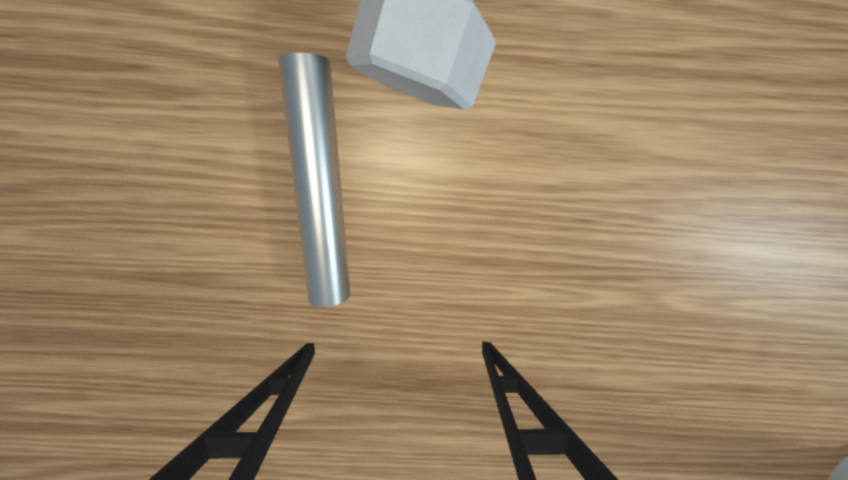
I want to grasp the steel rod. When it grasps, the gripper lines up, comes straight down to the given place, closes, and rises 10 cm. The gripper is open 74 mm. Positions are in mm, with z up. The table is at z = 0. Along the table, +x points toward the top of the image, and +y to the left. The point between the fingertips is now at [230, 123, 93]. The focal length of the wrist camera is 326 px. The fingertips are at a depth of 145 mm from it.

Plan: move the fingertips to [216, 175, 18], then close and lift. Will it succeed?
No.

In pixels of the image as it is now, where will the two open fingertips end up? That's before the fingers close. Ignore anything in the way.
[273, 301] and [383, 300]

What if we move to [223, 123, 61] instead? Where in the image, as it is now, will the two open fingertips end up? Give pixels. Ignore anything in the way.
[334, 324] and [470, 323]

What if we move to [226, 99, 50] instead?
[380, 310] and [508, 309]

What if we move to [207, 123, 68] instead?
[333, 358] and [471, 356]

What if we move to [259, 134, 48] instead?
[314, 253] and [448, 252]

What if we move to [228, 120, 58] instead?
[340, 314] and [475, 313]

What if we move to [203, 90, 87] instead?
[391, 389] and [543, 388]

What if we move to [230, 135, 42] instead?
[321, 297] and [446, 296]
